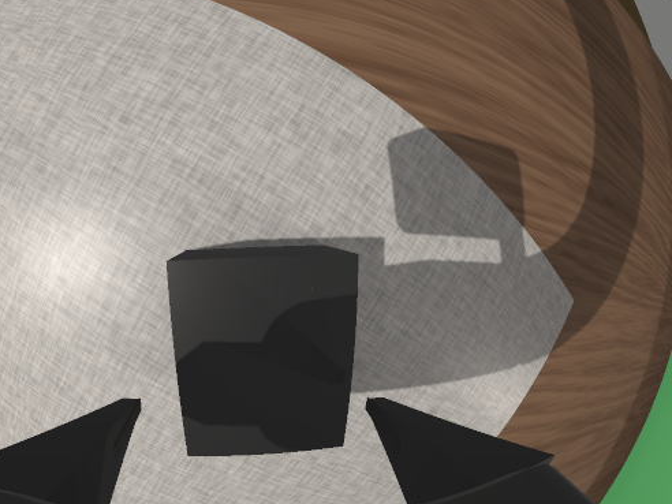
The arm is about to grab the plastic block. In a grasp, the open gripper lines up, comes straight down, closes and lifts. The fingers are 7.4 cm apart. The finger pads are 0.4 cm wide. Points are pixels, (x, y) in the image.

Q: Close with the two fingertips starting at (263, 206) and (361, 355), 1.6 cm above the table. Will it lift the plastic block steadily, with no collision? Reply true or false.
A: false
